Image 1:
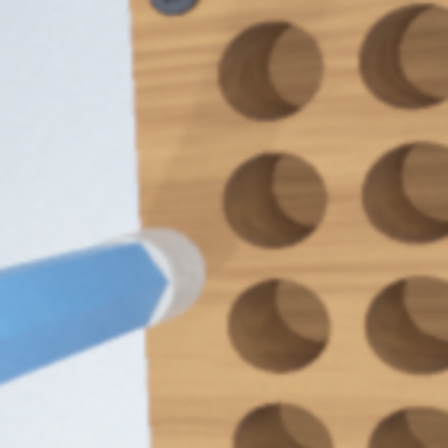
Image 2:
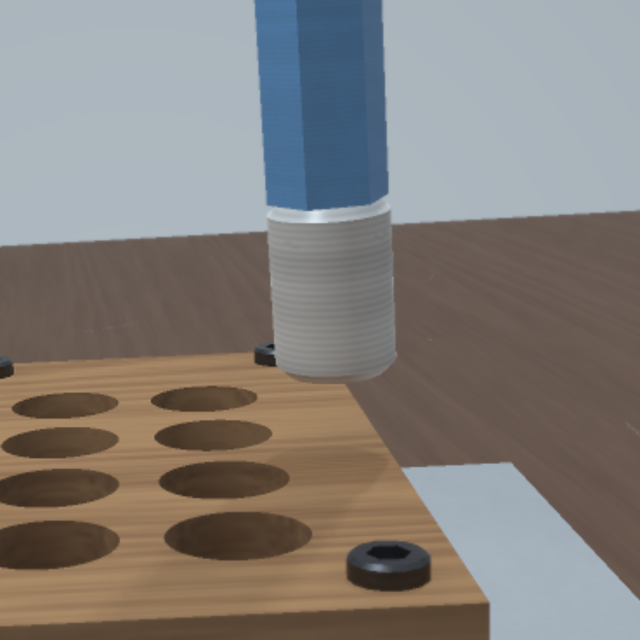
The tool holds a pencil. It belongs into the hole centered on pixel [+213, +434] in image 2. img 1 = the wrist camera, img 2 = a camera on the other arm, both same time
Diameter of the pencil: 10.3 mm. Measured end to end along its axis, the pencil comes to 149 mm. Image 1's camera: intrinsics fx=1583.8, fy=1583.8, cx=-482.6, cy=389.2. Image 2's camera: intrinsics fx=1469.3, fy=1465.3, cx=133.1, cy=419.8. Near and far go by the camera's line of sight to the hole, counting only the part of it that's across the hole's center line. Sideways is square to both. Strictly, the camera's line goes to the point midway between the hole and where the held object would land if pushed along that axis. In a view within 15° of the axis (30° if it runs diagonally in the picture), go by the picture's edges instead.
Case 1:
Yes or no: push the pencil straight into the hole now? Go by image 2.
No. Swing the pencil's rear end 2° right and 3° away from the camera, pivoting on its leading end. Move the pencil 11.1 mm left and 6.4 mm away from the camera. Then slide it straight in.
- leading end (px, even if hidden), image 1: [159, 273]
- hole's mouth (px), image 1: [278, 326]
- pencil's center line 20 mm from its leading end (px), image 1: [104, 290]
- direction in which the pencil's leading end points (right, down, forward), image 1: [0.60, -0.15, 0.78]
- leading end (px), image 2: [336, 370]
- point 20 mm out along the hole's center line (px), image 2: [205, 219]
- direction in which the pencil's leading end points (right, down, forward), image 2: [0.09, 0.95, 0.30]
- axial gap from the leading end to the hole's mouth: 7.3 mm
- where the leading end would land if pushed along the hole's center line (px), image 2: [337, 451]
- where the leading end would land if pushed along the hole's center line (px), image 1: [179, 264]
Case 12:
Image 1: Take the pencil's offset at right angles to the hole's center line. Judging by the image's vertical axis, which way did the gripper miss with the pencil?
Up
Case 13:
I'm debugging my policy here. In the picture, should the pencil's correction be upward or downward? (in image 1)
Downward
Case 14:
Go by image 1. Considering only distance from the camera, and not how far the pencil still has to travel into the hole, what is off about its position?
It is too far from the camera
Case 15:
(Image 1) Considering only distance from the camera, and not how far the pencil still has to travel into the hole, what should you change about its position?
Move it closer to the camera
